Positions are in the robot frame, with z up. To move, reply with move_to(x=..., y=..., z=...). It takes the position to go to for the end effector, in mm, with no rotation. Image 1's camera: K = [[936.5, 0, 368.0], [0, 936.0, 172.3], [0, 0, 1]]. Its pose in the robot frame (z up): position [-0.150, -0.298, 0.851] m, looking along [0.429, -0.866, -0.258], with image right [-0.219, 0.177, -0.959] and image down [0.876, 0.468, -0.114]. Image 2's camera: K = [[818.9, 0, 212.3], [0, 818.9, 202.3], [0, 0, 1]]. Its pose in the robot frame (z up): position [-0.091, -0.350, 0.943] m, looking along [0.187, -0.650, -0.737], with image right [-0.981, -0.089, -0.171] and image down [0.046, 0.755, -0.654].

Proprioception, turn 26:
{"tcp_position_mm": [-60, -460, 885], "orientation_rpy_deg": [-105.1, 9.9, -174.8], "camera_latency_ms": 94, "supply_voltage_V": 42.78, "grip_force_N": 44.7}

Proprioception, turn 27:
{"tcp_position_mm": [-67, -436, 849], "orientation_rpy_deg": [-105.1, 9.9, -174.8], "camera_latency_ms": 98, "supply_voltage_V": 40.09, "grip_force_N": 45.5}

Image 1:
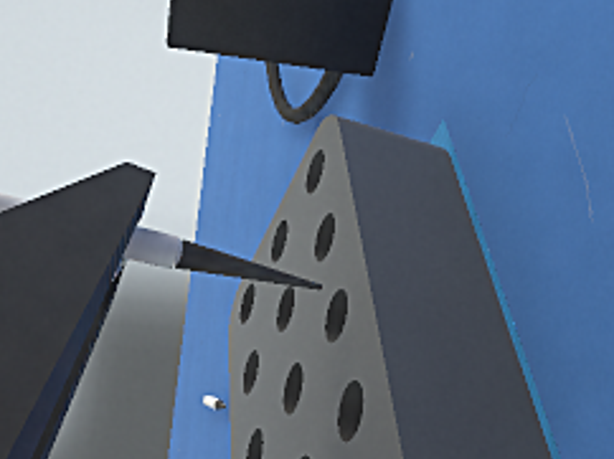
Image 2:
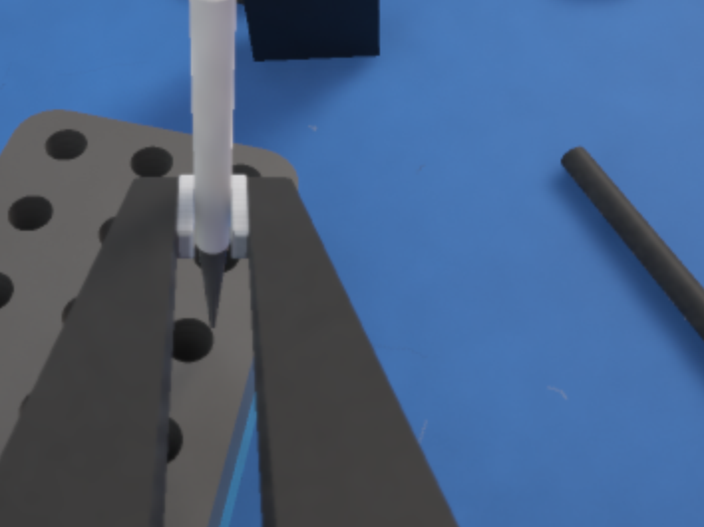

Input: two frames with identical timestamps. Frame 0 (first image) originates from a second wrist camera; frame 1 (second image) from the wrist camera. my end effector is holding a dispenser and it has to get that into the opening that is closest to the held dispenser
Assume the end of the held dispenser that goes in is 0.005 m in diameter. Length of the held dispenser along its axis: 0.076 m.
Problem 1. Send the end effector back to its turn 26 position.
move_to(x=-60, y=-460, z=885)
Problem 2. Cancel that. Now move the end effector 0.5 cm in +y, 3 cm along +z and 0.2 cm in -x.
move_to(x=-69, y=-431, z=879)
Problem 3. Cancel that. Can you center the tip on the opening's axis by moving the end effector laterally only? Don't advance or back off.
move_to(x=-62, y=-435, z=850)
